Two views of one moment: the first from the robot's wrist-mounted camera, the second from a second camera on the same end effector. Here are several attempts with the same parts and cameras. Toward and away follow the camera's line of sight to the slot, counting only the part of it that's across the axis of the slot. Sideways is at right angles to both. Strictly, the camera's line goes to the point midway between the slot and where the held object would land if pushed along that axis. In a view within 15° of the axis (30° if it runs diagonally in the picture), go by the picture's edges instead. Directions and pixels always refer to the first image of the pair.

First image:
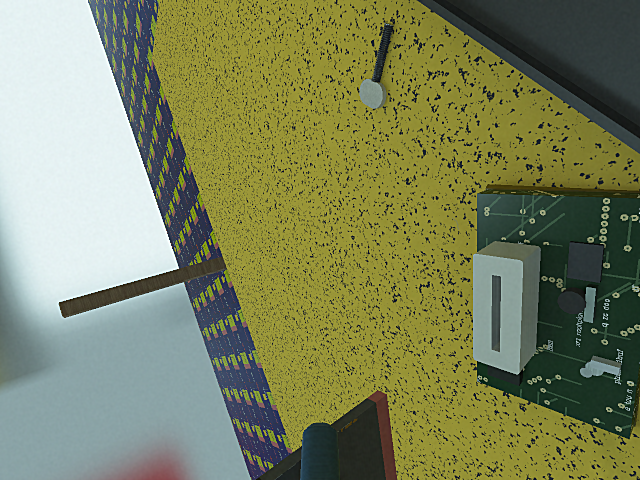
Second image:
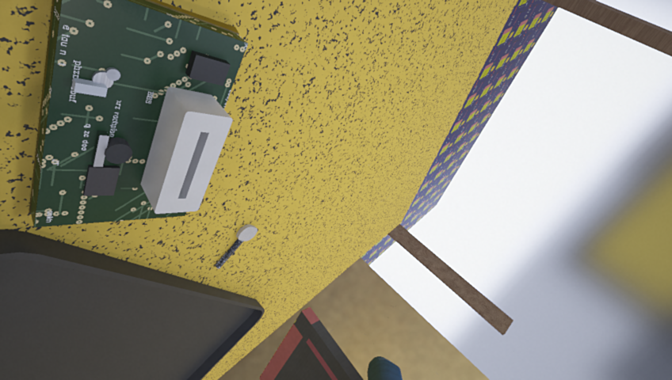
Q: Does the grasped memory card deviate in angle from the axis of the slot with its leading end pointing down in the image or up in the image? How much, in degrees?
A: Down, 3°
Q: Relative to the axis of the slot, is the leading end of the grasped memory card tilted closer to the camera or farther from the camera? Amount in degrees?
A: Closer, 1°
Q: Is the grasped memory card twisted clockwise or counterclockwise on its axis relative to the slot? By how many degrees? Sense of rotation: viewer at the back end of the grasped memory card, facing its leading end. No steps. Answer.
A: Counterclockwise, 4°
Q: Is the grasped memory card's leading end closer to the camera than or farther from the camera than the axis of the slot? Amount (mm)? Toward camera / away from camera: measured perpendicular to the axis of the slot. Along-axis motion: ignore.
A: Closer, 3.2 mm
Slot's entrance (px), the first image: (496, 314)

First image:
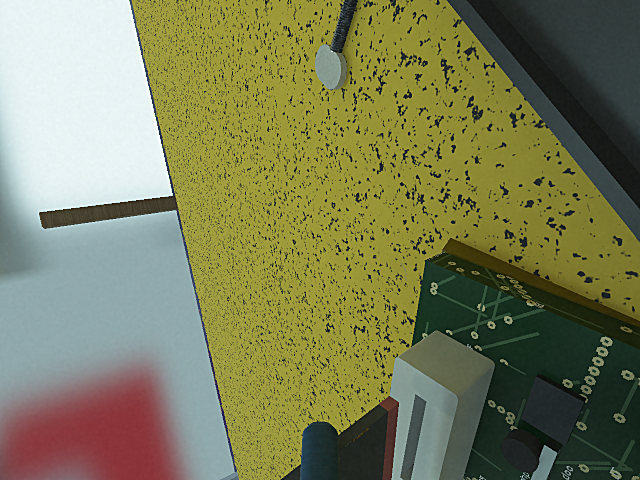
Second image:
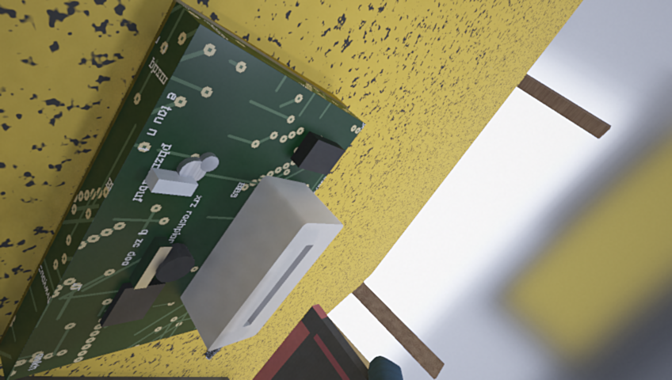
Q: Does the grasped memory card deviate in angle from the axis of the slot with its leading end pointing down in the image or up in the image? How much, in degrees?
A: 0°
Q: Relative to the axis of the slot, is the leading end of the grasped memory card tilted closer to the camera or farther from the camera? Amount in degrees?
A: 0°
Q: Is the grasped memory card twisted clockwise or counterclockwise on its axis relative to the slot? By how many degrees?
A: Counterclockwise, 3°
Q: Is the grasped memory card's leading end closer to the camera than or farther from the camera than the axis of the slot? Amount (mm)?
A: Closer, 5.9 mm
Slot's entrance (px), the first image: (412, 442)

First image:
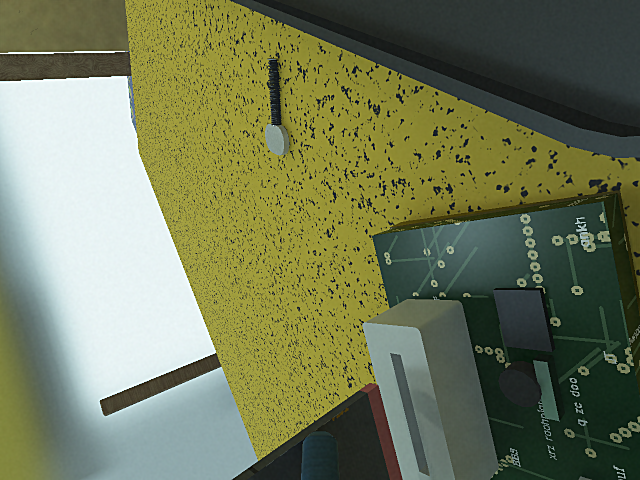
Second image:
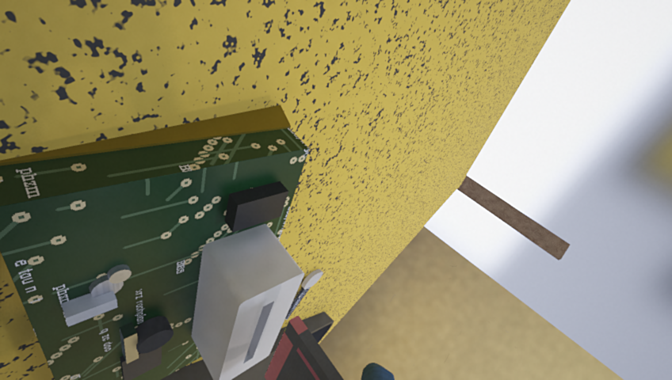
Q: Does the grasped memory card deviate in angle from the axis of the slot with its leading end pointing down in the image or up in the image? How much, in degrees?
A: 0°
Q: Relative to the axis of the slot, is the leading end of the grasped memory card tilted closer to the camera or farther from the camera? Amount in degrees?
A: 0°
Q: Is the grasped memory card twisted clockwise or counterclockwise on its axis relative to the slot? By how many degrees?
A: Counterclockwise, 1°
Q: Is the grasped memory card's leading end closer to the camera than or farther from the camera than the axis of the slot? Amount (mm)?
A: Farther, 2.8 mm
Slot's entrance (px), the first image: (410, 414)

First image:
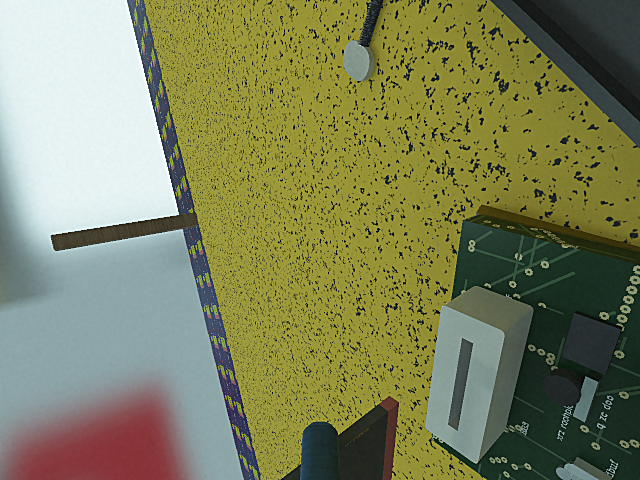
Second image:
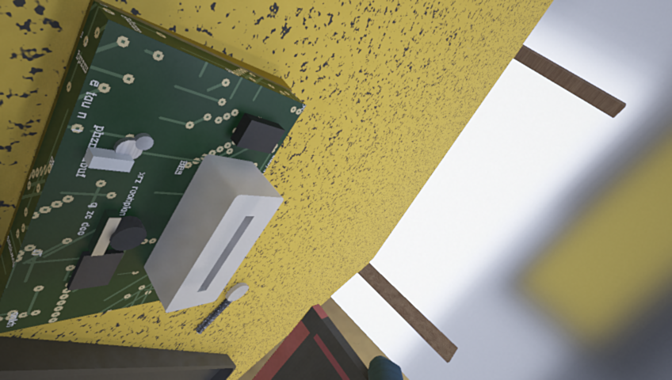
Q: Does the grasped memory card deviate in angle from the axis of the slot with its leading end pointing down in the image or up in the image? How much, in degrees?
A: 0°
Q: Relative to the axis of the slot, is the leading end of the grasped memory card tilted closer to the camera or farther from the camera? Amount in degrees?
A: 0°
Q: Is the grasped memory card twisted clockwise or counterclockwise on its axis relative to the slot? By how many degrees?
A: 0°
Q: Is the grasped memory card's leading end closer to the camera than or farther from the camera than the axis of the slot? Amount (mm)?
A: 0.0 mm
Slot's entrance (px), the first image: (459, 386)

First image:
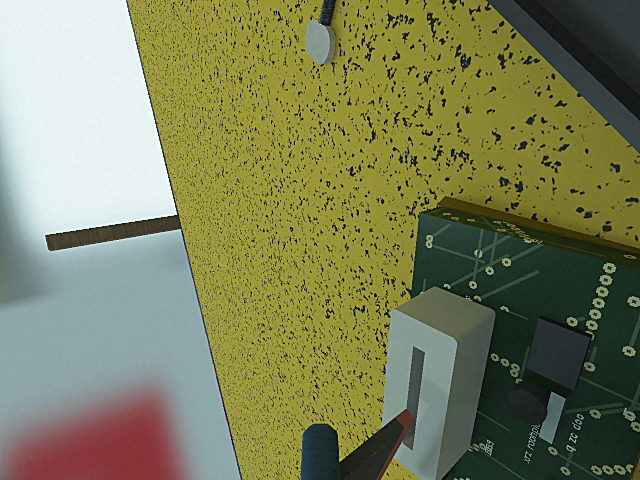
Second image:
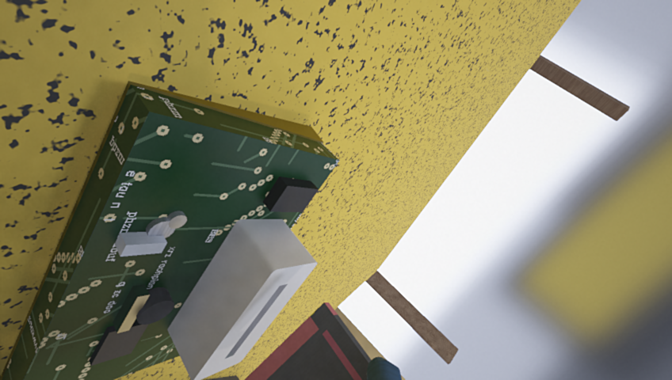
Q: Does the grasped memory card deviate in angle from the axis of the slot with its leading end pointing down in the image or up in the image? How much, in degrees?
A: Down, 1°
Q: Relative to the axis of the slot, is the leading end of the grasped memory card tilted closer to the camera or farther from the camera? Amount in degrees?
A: Farther, 1°
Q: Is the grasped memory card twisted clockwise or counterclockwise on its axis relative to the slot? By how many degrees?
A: Clockwise, 16°
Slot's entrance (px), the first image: (412, 401)
